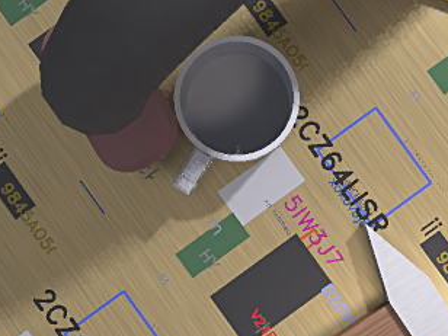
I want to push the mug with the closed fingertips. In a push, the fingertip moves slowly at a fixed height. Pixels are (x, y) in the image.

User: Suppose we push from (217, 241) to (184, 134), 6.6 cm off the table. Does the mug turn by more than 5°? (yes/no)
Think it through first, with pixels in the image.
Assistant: In the image, it goes mostly up.
The center of mass is at (232, 110).
The push's line passes left of the center of mass.
Pushing up, left of the center of mass, turns it clockwise.
Answer: yes
